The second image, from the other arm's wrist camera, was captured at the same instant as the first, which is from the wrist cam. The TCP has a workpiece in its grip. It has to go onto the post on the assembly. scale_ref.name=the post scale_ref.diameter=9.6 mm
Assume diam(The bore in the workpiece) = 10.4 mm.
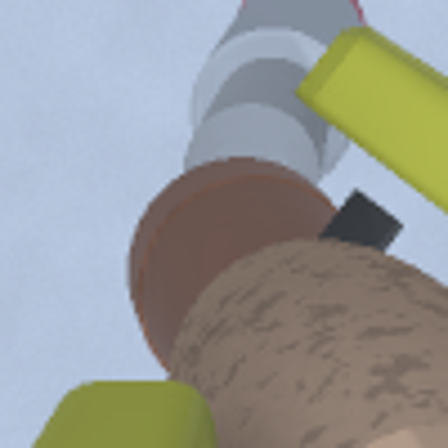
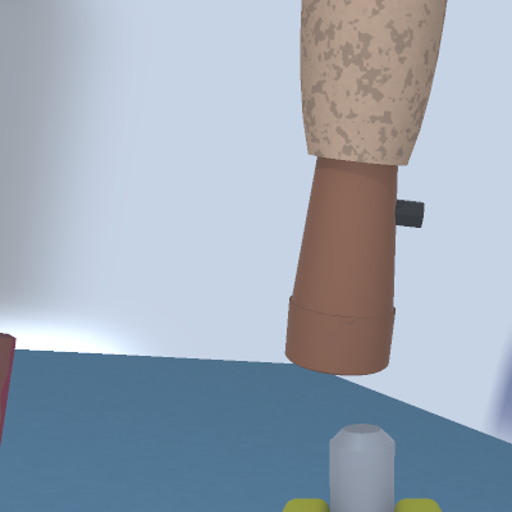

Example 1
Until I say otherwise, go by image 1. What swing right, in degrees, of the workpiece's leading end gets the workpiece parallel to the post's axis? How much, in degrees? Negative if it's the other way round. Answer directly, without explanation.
+10

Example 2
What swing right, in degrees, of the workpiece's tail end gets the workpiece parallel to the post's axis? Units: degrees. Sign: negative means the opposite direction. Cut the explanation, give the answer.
-10

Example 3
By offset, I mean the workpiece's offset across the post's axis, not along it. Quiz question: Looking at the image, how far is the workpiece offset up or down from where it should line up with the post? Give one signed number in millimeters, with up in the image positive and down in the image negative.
-4.4 mm

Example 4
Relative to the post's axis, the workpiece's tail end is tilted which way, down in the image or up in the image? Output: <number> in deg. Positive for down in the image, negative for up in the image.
0
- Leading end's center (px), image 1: (239, 268)
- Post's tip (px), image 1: (249, 175)
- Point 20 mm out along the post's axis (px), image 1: (231, 225)
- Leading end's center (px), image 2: (336, 358)
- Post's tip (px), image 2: (362, 428)
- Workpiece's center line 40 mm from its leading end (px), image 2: (369, 51)
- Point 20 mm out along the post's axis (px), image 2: (362, 292)
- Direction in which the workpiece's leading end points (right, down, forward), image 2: [-0.11, 0.94, 0.32]
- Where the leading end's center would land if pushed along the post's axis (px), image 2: (337, 433)
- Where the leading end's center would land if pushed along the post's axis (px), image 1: (248, 238)
